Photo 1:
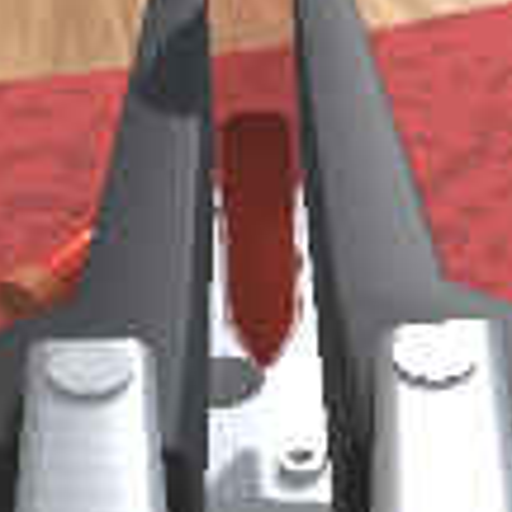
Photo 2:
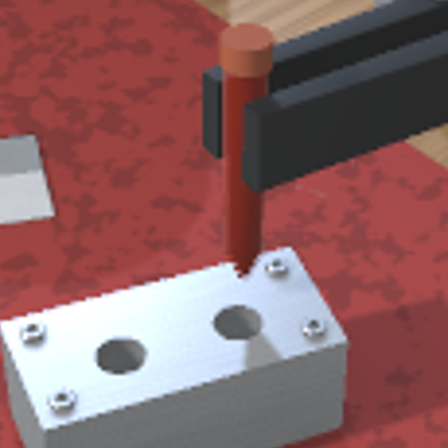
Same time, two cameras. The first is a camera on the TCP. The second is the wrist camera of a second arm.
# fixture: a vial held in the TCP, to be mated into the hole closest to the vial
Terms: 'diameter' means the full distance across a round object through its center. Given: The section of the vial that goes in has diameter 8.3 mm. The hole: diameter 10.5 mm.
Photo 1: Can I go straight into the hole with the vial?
Not yet. Swing the vial's back end 3 deg to the left and 3 deg further from the camera, pivoting on its tip. Move the vial 5.2 mm to the left and 5.7 mm further from the camera. Then push it straight in.
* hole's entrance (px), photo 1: x=218, y=382
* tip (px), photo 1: x=264, y=367
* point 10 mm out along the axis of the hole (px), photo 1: x=209, y=318
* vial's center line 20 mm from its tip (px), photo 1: x=259, y=229
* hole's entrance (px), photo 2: x=238, y=322
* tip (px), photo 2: x=243, y=277
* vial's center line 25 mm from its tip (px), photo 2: x=245, y=183
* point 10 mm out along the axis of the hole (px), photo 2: x=238, y=289
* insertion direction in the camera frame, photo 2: [-0.11, 0.72, 0.68]
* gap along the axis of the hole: 6.1 mm
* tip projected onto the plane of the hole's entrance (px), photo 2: x=243, y=297
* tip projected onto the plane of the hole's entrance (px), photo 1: x=269, y=405
